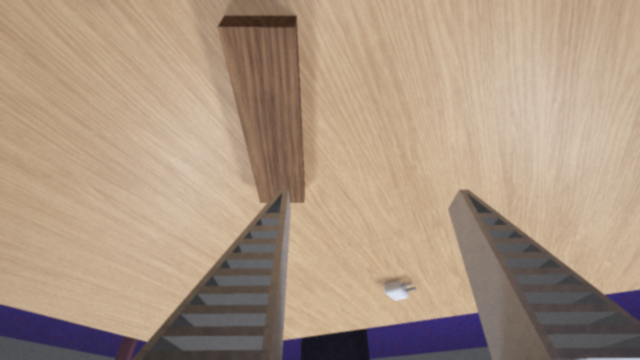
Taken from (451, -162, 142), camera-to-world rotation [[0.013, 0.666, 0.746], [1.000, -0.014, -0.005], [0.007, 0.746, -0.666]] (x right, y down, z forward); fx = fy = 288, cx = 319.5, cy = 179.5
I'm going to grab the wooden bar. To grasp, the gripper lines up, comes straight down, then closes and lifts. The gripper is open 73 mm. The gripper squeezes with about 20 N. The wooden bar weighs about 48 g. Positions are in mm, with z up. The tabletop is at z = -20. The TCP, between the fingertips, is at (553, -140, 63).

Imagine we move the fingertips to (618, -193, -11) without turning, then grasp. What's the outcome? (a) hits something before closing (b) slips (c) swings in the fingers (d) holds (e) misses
d

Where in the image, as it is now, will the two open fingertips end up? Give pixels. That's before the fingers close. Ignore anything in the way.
(235, 177) and (328, 177)
